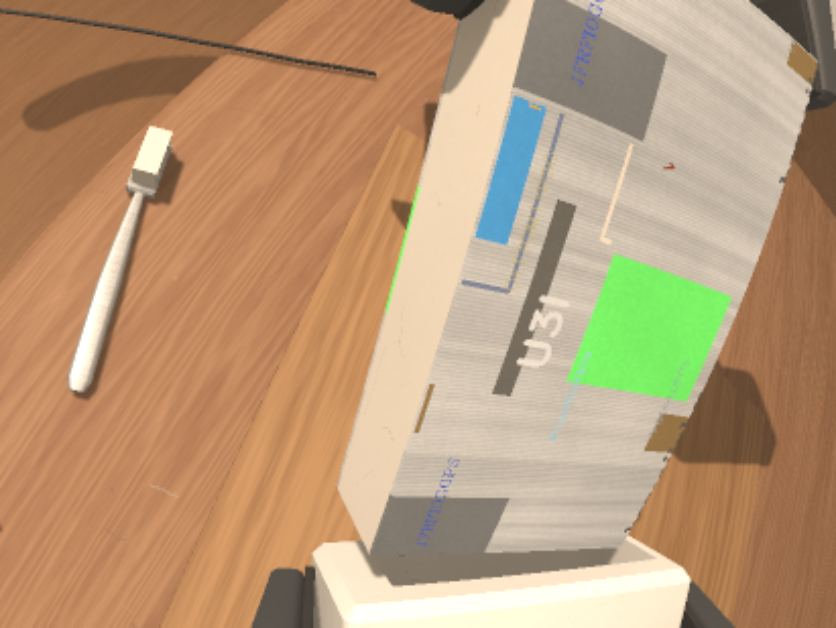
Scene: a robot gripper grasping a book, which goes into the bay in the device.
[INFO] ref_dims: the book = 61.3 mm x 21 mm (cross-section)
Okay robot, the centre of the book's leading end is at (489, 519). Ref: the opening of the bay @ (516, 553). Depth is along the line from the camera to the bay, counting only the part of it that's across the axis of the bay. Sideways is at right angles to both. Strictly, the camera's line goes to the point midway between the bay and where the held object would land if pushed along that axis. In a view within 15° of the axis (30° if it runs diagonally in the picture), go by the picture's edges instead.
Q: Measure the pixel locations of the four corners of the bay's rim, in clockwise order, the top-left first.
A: (363, 545), (604, 527), (657, 558), (392, 586)
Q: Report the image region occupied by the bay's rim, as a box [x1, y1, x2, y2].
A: [363, 527, 657, 586]
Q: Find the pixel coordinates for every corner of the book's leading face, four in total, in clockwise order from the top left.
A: (336, 486), (571, 492), (619, 548), (370, 557)
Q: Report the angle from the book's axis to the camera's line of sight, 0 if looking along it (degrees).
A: 59 deg
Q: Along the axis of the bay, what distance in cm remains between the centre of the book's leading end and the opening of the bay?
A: 0.8 cm
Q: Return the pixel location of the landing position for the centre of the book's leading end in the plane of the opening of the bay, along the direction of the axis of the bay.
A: (485, 555)
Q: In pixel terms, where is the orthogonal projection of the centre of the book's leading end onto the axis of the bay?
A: (520, 517)
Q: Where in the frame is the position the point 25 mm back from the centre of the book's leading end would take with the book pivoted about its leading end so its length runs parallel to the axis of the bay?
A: (498, 397)
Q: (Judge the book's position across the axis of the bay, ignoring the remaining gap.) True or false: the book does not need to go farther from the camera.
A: False
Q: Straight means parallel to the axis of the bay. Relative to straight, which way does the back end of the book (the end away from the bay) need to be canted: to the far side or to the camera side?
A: Far side
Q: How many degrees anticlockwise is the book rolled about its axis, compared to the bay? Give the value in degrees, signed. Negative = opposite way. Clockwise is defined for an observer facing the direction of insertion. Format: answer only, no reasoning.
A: 7
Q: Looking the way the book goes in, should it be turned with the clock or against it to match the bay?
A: With it
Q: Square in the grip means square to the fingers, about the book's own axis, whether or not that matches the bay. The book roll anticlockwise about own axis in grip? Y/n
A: Yes
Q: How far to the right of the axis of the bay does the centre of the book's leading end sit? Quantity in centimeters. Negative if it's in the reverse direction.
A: -0.6
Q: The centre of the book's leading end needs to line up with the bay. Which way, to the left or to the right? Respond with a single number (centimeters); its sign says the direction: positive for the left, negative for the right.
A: -0.6
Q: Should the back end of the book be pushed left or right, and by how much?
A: Left, 17°
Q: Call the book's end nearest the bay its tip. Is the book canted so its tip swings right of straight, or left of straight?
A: Left
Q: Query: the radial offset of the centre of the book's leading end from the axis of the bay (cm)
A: 0.7 cm
